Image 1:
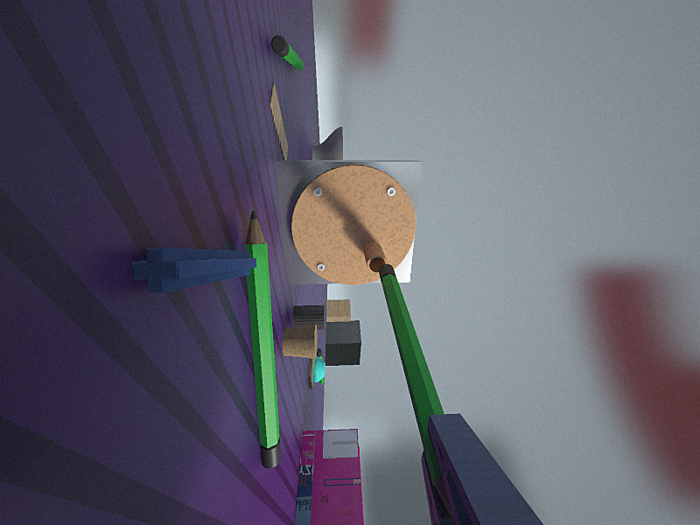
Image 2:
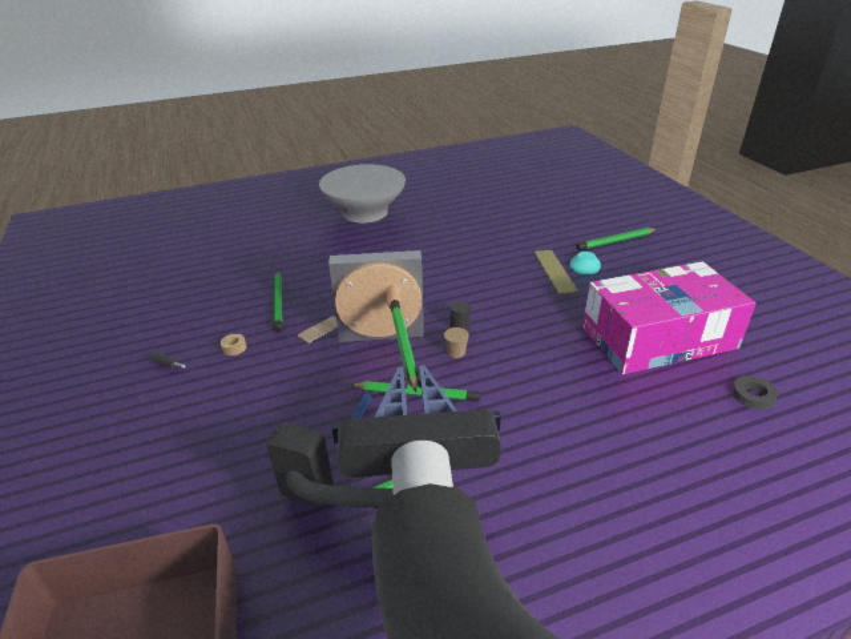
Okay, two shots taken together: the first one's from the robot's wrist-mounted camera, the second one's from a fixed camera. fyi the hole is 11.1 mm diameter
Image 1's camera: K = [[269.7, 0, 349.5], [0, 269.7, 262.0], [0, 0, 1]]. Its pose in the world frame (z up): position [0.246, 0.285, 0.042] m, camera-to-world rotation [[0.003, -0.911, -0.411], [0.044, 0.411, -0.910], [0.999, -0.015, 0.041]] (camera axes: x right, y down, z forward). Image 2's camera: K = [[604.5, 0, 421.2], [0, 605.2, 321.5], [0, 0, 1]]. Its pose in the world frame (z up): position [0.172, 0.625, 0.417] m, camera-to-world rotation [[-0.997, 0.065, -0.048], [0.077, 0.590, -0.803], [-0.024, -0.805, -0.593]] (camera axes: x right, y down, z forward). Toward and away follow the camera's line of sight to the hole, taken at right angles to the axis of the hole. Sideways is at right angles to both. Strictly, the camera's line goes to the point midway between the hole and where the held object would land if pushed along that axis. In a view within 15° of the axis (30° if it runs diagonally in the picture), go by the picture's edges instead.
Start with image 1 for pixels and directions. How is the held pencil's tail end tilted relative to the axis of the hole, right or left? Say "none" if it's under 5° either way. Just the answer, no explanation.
none
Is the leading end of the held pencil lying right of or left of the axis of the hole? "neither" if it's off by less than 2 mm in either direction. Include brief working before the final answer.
Leading end at (385, 269), hole at (377, 265)
Gap along the axis ≈ 6.9 mm
Pushed straight in, it lands at (384, 265)
Its miss has a component of 6.3 px right
Scale that way ≈ 1.48 px/mm
Offset = 6.3 / 1.48 = 4.3 mm
=> Right
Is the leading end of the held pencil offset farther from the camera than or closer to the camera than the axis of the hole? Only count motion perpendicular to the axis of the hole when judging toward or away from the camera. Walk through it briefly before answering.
Image 1: leading end at (385, 269), hole at (377, 265)
Image 2: leading end at (394, 304), hole at (394, 304)
Let g be the gap along the axis, d the offset away from image 1's camera, and s the offset to the right in image 1
s ≈ 4.2 mm
In image 1 it looks 4.6 mm out along the axis: 0.44 g + 0.9 d - 0.02 s = 4.6
In image 2 it looks 0.1 mm out along the axis: 0.57 g - 0.28 d - 0.77 s = 0.1
Solving: g = 6.8 mm, d = 1.9 mm
=> Farther
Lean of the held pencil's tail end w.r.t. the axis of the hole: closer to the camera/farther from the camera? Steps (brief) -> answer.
If it were straight, the held pencil would be seen about 28° from end-on
It's seen about 33° from end-on
Its tail end leans 33 - 28 = 5° farther from the camera, so its leading end points closer to the camera
=> Farther
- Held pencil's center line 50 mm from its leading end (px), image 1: (401, 322)
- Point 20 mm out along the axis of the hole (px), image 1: (381, 278)
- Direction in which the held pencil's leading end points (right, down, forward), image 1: [-0.04, -0.50, 0.87]
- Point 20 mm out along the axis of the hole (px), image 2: (395, 315)
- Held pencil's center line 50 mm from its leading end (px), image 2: (401, 334)
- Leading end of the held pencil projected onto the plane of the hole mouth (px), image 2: (394, 300)
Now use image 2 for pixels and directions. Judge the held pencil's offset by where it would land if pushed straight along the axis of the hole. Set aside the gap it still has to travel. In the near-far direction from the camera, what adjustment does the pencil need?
Move it farther from the camera.
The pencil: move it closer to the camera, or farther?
Farther
